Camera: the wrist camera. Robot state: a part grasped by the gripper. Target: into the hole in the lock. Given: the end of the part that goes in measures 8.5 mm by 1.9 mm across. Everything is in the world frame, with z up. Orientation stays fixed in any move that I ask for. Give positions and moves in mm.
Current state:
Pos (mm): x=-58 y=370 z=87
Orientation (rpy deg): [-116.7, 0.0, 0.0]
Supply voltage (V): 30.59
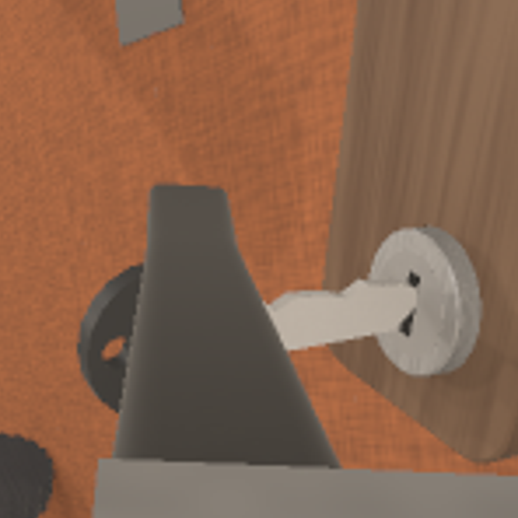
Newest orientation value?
[-116.7, 0.0, 0.0]
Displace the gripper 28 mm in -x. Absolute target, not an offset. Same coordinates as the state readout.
x=-86 y=370 z=87
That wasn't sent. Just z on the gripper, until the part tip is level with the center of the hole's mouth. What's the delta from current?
x=0 y=0 z=-1
